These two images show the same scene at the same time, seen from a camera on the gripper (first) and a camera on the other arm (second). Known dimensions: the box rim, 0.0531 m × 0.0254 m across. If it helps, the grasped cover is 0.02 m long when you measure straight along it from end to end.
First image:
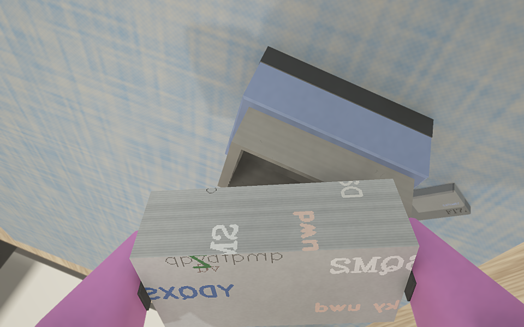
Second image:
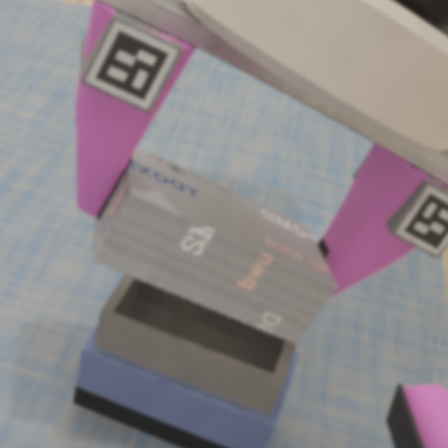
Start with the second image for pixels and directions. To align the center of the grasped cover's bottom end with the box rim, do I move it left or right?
right
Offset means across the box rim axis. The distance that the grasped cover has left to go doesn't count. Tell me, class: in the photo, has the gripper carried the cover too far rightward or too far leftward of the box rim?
It has carried it too far leftward.
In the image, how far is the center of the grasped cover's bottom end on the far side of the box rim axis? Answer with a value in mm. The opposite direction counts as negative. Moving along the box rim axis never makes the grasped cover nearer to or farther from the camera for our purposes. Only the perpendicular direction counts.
2.4
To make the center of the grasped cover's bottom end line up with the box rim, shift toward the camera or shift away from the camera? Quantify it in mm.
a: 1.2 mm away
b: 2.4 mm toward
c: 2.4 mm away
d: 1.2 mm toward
b
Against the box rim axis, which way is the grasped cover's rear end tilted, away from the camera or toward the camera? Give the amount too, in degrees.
away, 15.0°
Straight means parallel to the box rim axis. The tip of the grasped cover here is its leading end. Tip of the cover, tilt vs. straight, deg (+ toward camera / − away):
15.0°
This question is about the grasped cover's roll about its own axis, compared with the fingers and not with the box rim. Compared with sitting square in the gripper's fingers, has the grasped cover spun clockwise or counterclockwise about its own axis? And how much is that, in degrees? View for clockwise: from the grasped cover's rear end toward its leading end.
0.0°
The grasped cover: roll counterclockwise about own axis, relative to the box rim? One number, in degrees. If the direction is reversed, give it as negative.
21.3
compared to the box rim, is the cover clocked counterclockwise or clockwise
counterclockwise
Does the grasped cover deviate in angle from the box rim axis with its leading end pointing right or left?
left
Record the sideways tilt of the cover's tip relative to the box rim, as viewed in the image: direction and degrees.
Left, 15.8°
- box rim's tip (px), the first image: (305, 201)
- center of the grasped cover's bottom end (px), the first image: (273, 226)
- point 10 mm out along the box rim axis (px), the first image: (296, 229)
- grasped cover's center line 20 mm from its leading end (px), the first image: (275, 292)
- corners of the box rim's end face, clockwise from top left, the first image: (231, 141), (410, 219), (365, 249), (217, 185)
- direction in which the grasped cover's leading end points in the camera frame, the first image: [0.00, -0.65, 0.76]
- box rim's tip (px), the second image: (205, 317)
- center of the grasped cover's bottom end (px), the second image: (192, 272)
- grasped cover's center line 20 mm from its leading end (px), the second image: (230, 212)
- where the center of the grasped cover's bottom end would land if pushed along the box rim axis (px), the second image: (184, 305)
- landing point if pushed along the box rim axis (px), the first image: (285, 189)
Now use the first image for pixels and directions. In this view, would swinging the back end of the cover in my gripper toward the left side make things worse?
No
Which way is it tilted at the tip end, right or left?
left
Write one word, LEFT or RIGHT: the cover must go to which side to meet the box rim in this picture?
RIGHT
